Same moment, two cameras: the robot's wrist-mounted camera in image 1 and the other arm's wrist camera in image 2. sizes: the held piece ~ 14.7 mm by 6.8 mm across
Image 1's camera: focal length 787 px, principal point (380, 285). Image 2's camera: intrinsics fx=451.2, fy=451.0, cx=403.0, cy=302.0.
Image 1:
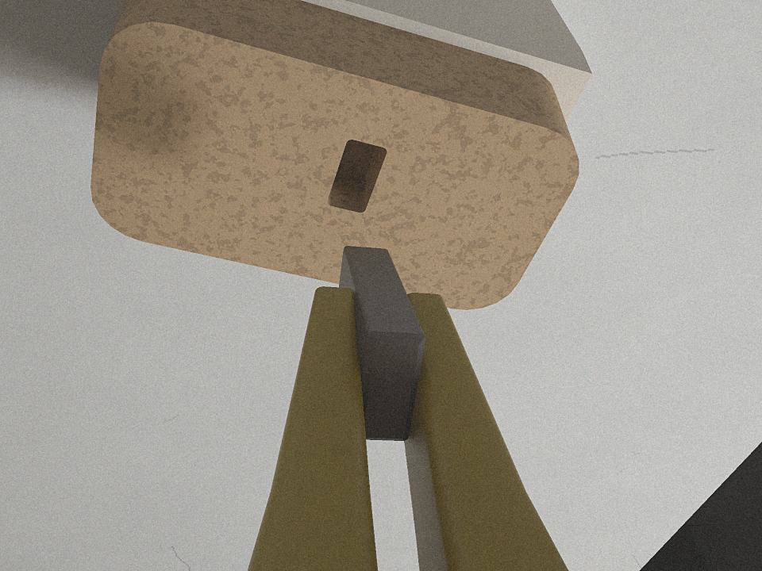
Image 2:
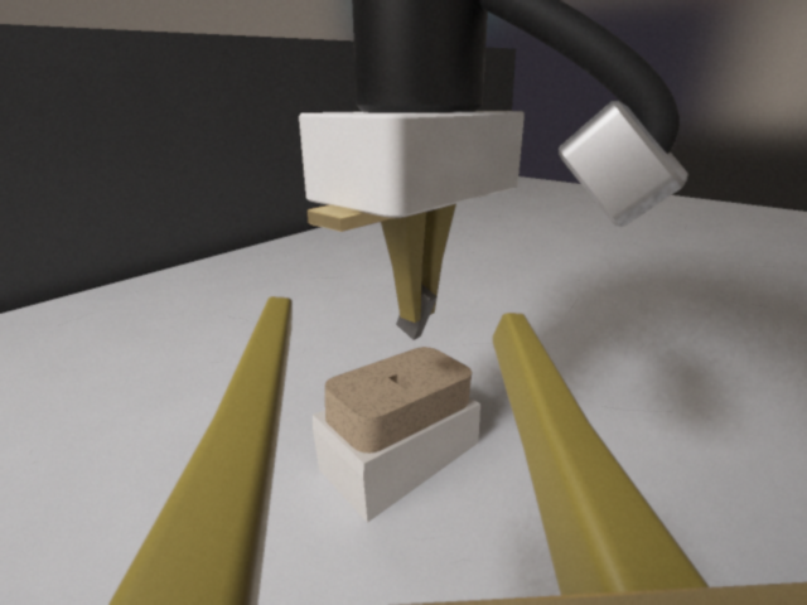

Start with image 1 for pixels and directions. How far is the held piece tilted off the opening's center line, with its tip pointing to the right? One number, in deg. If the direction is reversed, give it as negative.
-7

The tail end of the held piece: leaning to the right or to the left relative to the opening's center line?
right

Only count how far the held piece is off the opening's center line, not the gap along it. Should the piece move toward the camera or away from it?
away

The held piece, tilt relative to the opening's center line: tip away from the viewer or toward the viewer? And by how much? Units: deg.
away, 20°

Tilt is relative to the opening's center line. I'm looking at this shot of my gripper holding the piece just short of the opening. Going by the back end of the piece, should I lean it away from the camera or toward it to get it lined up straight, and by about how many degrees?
Away from the camera, 20°

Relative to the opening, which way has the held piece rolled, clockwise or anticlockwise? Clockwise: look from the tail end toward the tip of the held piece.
anticlockwise

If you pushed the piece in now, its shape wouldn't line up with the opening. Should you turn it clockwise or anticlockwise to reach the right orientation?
Turn it clockwise.

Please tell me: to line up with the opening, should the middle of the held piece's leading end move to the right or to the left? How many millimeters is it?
left, 0.8 mm
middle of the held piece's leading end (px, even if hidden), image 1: (359, 290)
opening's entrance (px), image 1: (356, 177)
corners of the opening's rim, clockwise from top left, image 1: (347, 138), (388, 148), (364, 213), (326, 204)
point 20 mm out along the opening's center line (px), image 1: (355, 246)
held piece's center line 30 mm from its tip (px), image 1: (389, 390)
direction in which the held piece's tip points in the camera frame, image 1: [-0.14, -0.39, 0.91]
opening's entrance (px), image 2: (401, 381)
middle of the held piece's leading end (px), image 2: (407, 331)
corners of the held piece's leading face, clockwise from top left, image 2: (396, 325), (403, 322), (419, 337), (413, 340)
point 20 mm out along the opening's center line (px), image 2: (403, 351)
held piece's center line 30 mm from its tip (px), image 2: (424, 290)
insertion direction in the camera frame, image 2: [-0.06, 0.93, 0.36]
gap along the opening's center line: 33.7 mm
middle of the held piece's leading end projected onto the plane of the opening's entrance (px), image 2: (404, 383)
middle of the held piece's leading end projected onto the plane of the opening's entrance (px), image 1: (360, 164)

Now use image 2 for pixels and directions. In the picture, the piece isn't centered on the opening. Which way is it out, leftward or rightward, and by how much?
Rightward, 2.0 mm

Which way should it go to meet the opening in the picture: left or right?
Left
